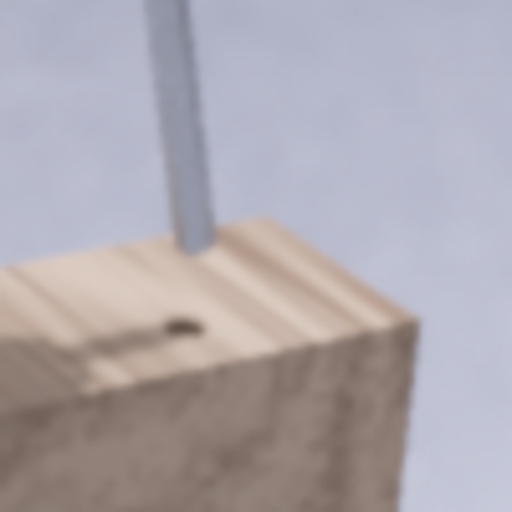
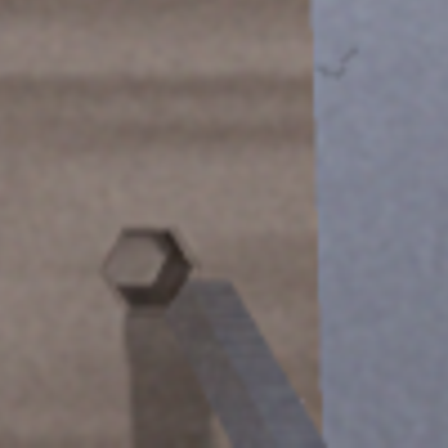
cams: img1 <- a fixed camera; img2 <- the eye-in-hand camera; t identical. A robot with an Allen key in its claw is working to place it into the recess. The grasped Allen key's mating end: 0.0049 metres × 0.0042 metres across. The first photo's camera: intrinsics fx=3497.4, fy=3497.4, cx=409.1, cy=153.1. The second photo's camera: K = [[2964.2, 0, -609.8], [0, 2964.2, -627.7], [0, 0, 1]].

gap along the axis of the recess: 10.2 mm
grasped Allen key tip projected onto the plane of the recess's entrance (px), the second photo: [162, 267]
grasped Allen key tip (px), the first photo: [196, 246]
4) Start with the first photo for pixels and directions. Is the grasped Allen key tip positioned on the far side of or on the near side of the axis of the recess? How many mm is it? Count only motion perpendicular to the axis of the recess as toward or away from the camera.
0.4 mm to the near side
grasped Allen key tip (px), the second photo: [205, 311]
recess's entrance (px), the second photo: [151, 271]
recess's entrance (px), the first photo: [184, 325]
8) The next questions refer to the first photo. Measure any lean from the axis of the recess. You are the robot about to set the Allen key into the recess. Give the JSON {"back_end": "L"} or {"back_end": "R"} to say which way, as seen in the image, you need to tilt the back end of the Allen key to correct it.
{"back_end": "R"}
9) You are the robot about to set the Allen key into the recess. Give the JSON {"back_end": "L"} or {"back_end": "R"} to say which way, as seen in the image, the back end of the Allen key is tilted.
{"back_end": "L"}
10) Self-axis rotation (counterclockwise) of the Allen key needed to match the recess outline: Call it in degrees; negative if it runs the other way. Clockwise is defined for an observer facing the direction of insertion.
0.0
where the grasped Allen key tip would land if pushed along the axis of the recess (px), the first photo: [189, 327]
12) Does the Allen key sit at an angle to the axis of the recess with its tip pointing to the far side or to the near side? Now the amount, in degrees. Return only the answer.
9.1° to the far side
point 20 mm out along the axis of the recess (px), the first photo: [198, 165]
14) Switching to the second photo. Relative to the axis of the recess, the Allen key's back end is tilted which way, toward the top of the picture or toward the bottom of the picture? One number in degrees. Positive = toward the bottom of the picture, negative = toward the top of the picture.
13.6
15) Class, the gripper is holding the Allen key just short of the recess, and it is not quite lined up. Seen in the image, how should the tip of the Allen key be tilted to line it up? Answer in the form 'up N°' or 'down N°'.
down 13.6°
